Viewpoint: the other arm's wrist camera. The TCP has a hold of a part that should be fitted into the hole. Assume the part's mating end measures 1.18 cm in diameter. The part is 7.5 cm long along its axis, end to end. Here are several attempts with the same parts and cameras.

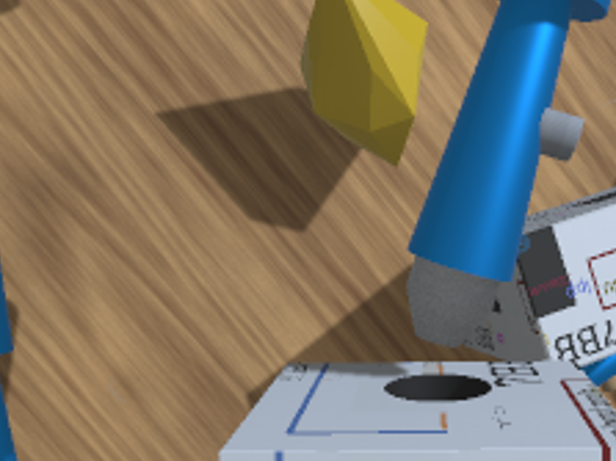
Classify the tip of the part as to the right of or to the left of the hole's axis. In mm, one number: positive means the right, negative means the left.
-0.1

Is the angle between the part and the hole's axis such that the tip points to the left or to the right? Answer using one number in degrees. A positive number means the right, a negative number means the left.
-17

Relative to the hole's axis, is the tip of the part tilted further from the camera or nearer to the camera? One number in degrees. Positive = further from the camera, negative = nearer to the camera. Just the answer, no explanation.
0

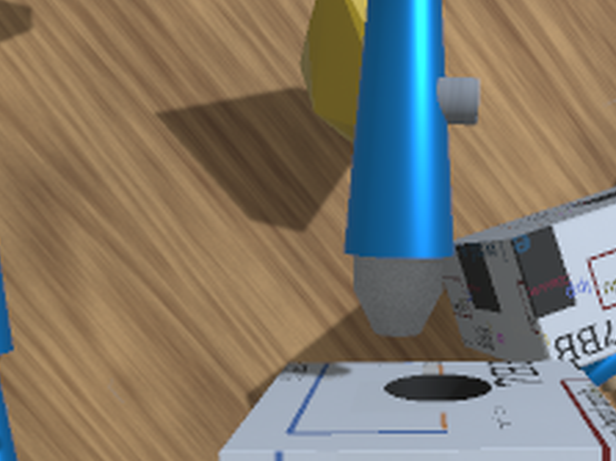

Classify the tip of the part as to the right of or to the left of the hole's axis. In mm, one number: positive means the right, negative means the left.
-5.2

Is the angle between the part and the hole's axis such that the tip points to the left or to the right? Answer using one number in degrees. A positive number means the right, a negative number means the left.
-2

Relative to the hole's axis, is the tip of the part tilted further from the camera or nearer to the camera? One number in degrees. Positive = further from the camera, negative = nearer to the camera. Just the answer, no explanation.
-1

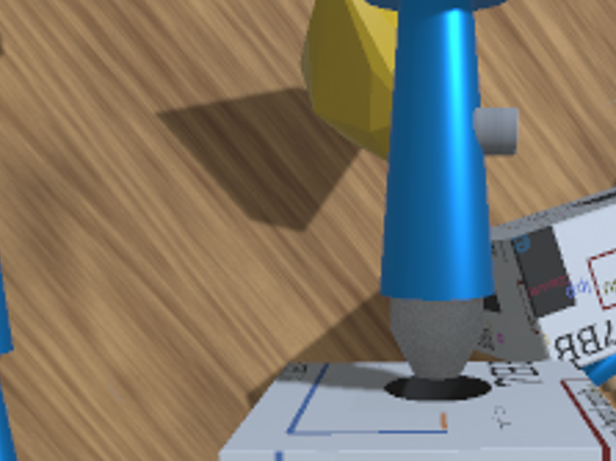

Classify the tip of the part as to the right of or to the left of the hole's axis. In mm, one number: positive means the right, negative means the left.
-0.1

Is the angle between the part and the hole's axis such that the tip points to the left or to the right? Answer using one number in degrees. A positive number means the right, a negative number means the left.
0

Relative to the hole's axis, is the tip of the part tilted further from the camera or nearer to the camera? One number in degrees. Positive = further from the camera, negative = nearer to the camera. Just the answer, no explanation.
0

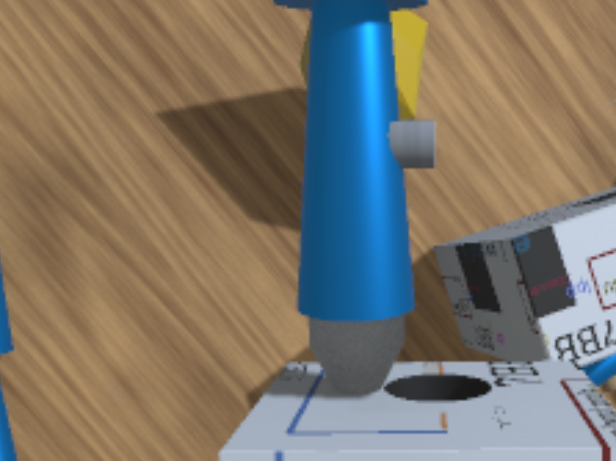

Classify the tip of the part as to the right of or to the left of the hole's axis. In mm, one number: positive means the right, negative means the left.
-10.2

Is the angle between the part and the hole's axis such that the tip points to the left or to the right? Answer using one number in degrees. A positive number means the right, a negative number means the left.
0

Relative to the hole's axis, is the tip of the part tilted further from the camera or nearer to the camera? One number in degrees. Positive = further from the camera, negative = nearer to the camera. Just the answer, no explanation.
+5

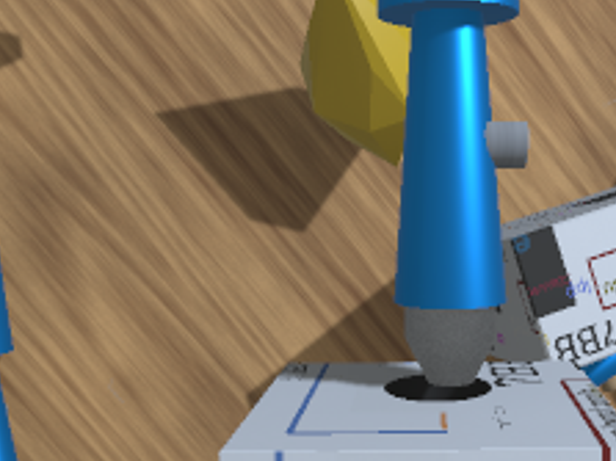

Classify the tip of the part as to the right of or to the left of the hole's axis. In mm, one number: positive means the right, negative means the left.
+1.7

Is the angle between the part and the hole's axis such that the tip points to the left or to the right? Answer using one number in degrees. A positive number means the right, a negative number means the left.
0

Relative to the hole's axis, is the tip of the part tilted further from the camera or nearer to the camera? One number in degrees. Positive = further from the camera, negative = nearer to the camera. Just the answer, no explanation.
0
